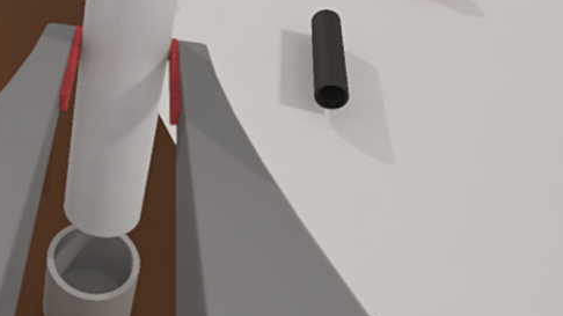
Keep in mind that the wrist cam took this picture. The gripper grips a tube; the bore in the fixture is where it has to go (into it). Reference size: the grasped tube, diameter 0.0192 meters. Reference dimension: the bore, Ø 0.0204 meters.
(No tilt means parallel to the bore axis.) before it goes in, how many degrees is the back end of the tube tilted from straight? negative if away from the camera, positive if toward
-5.4°
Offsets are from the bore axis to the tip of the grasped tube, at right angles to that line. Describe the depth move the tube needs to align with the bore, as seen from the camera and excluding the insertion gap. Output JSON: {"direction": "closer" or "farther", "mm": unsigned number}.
{"direction": "closer", "mm": 6}
